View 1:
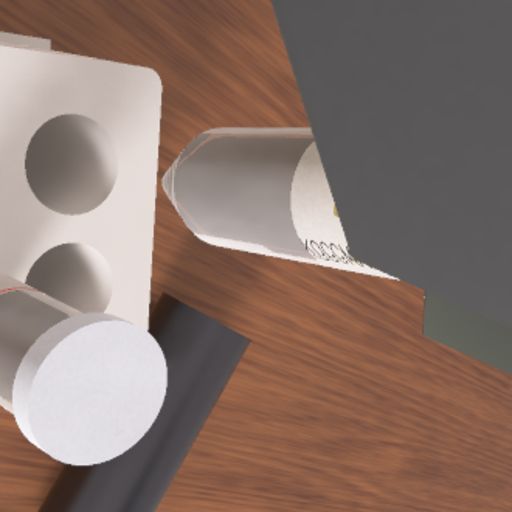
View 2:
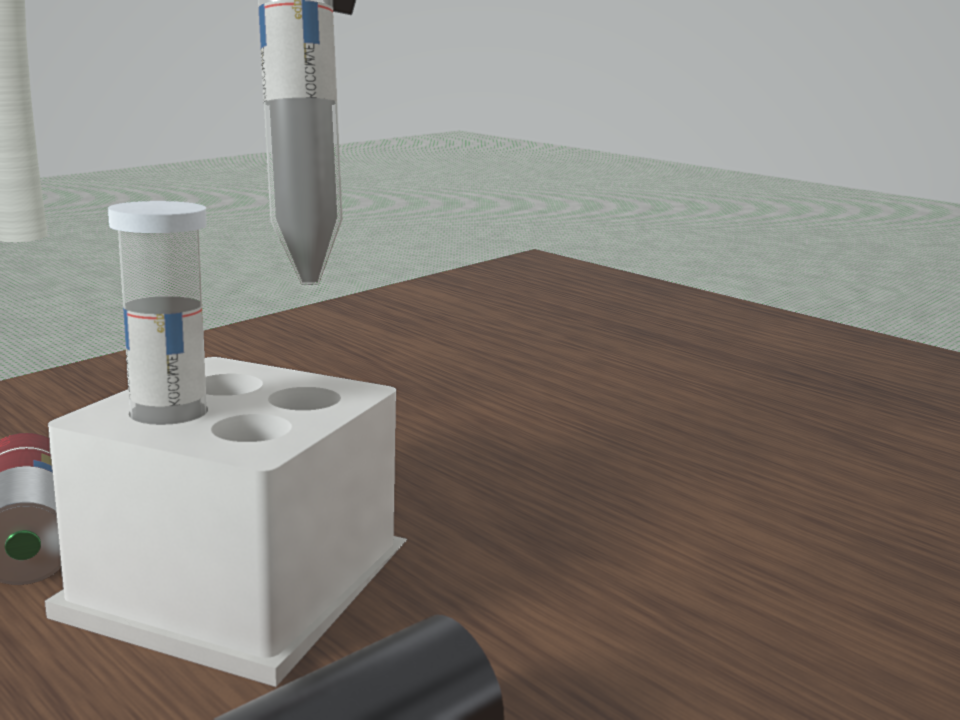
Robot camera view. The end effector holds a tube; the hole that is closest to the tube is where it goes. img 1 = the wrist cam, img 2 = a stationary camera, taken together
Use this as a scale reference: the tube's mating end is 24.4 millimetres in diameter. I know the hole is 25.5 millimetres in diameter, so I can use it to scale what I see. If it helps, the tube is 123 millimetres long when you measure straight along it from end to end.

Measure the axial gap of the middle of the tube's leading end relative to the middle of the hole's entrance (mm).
40.7

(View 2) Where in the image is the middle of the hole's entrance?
(304, 398)

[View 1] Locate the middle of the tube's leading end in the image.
(174, 183)

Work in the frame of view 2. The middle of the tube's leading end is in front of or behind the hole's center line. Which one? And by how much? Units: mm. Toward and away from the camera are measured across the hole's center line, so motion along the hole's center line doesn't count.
2.2 mm behind

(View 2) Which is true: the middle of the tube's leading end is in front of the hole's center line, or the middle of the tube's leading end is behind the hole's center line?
Behind

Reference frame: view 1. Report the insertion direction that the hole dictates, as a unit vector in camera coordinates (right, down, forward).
[-0.77, -0.31, 0.56]

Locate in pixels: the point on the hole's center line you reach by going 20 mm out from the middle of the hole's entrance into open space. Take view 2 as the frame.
(304, 344)

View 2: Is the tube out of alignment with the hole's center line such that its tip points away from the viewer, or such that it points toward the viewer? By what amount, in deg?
10° toward

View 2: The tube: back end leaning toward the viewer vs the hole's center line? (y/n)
No

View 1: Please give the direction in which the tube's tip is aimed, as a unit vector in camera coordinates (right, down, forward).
[-0.69, -0.20, 0.69]

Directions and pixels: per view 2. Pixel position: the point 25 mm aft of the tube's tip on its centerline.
(306, 211)

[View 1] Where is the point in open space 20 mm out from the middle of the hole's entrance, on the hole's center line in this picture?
(118, 179)

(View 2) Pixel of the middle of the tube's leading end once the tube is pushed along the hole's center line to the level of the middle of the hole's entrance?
(311, 396)

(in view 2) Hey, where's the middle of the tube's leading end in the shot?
(310, 284)

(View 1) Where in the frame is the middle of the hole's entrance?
(73, 165)

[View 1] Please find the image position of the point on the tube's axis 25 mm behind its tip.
(234, 188)

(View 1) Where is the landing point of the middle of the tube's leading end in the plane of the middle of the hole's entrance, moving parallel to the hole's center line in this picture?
(77, 153)

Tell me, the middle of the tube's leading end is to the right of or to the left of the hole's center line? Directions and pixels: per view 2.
Right

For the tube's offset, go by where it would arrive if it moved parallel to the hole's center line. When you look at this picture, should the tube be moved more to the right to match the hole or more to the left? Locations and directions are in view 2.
left

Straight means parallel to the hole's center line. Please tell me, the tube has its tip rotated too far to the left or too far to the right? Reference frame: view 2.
Too far to the right.

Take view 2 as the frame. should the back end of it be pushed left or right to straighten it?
right

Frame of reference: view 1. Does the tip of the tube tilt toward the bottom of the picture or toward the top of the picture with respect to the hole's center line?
Down

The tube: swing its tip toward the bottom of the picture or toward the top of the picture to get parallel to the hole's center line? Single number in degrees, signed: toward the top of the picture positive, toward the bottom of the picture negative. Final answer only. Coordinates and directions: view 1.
6
